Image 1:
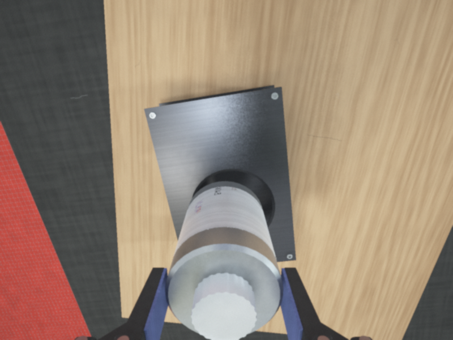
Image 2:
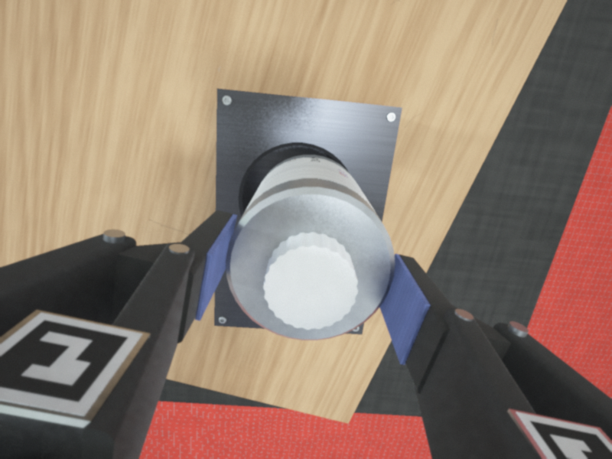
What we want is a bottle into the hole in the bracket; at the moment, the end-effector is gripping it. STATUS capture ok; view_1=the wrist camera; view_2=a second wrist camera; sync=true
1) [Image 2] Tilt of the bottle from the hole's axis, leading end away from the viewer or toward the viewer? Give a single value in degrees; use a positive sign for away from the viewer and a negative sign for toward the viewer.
0
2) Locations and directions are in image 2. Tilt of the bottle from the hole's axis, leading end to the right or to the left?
Right
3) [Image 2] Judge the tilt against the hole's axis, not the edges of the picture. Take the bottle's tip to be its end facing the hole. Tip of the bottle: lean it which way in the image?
Left
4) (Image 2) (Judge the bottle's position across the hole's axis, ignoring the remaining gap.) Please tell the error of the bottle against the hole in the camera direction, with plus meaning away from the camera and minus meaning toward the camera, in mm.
+1.0 mm
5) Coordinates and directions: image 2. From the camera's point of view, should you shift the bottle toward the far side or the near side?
The near side
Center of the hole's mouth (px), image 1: (232, 208)
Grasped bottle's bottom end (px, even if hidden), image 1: (225, 215)
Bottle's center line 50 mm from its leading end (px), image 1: (224, 255)
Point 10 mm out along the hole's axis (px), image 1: (232, 214)
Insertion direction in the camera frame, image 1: [0.04, -0.34, 0.94]
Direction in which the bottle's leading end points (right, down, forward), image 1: [0.00, -0.33, 0.94]
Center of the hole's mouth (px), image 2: (297, 202)
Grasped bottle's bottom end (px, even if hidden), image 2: (308, 207)
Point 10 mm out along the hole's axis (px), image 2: (297, 207)
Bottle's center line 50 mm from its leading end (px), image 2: (309, 238)
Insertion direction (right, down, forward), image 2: [-0.04, -0.33, 0.94]
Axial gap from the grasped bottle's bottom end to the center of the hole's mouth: 9.3 mm
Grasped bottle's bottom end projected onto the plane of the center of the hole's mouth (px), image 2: (307, 202)
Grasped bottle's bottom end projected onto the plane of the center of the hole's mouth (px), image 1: (225, 209)
